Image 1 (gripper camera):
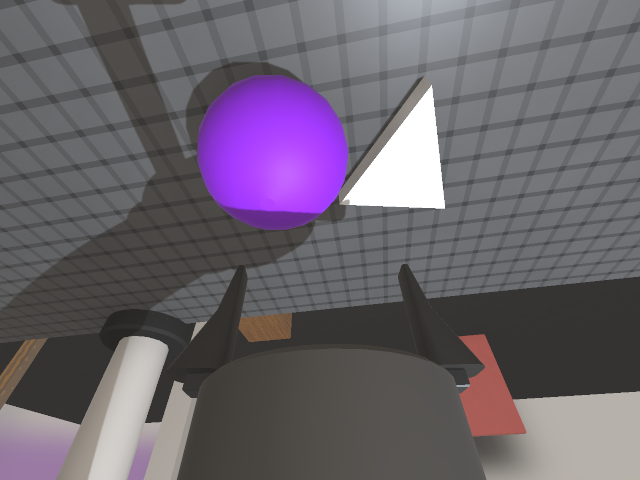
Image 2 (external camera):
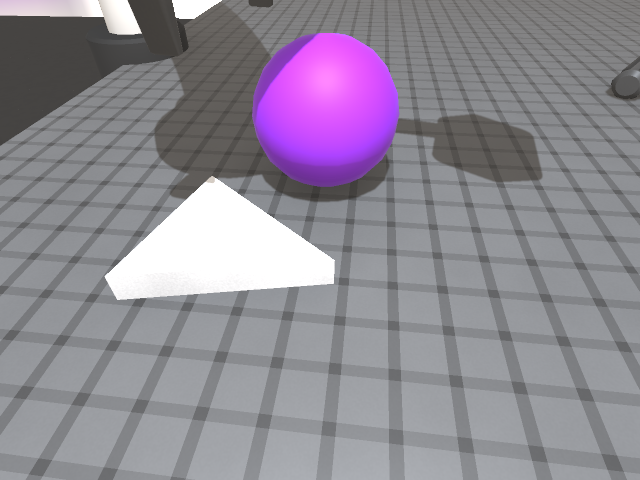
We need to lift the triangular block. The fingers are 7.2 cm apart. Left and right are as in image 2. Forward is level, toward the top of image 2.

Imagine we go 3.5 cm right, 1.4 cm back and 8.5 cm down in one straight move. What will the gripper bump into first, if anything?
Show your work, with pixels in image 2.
Path of the gripper's tip: (222, 26) to (316, 218)
Height above the table: 7.5 cm to -1.0 cm
After 2.1 cm, a finger hits the ball at (290, 52).
Answer: The ball
